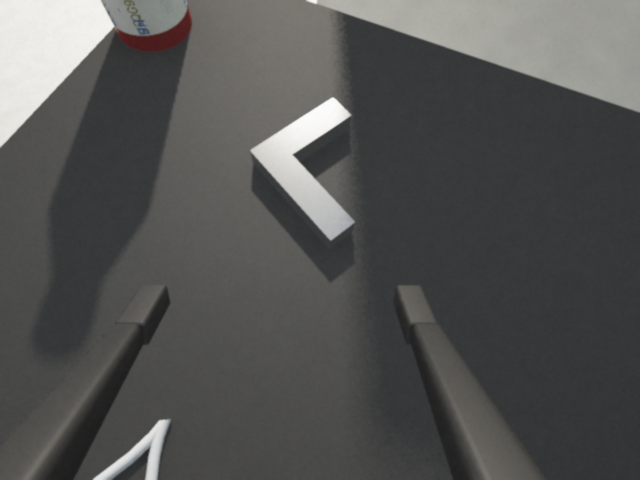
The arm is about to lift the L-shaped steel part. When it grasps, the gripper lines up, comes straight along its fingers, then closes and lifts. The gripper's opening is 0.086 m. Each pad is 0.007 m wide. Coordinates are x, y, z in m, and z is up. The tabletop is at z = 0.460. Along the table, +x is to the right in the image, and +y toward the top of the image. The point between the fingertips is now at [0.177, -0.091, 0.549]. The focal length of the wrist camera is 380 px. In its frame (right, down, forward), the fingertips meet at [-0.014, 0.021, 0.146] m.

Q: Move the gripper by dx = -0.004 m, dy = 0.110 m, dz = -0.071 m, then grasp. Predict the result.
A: It slips out of the fingers as they lift.
